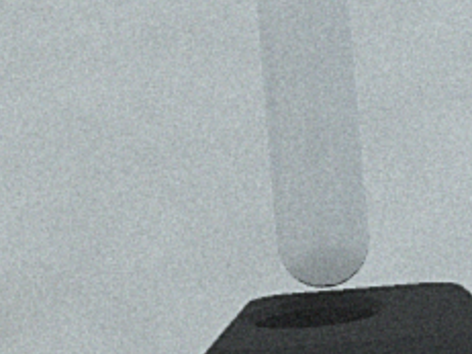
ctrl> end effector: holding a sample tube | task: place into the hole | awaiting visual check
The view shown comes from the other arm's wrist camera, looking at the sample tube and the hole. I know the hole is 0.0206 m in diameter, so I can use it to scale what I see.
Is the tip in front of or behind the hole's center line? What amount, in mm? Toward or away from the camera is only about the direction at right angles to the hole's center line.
13.3 mm behind
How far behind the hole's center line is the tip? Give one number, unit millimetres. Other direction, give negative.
13.3
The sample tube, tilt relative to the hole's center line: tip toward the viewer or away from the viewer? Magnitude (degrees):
0°
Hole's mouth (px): [315, 311]
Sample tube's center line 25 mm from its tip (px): [315, 151]
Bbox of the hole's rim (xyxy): [252, 298, 377, 326]
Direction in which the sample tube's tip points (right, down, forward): [0.09, 1.00, -0.03]
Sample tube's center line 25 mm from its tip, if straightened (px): [315, 151]
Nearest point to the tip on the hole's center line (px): [314, 300]
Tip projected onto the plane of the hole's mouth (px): [327, 295]
